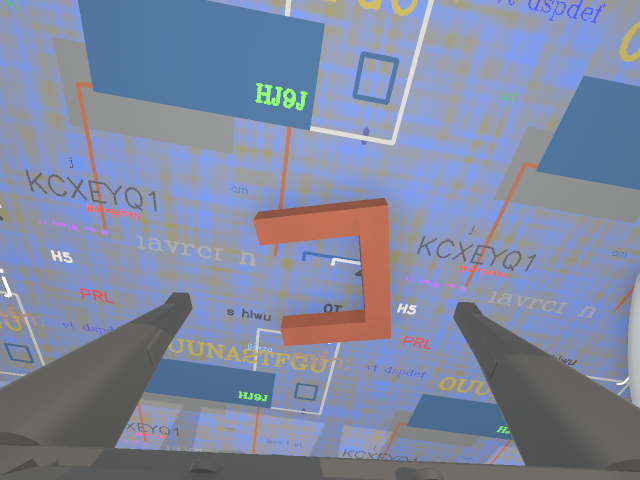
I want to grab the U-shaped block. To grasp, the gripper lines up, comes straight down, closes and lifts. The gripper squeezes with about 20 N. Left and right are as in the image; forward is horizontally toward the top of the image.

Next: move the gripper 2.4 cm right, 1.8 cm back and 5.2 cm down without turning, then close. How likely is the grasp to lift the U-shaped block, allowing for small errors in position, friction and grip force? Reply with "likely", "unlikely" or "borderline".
likely

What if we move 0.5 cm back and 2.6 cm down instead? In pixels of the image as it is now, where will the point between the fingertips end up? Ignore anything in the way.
(323, 277)

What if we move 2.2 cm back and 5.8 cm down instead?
(324, 270)
